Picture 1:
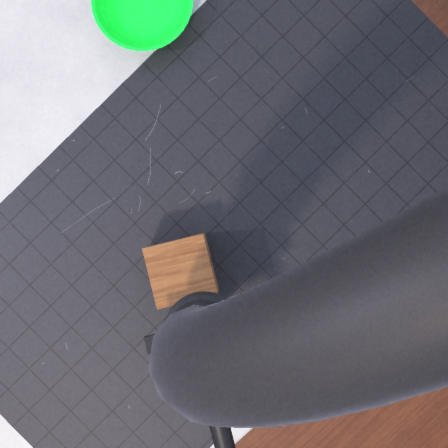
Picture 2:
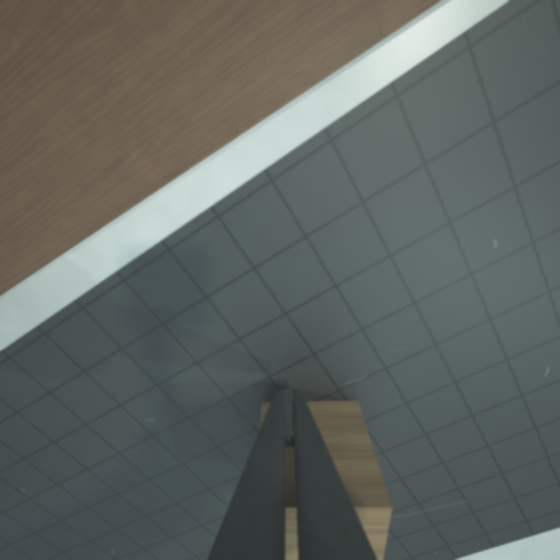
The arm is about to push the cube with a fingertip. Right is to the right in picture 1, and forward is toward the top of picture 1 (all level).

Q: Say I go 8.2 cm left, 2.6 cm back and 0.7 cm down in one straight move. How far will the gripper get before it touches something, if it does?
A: All the way
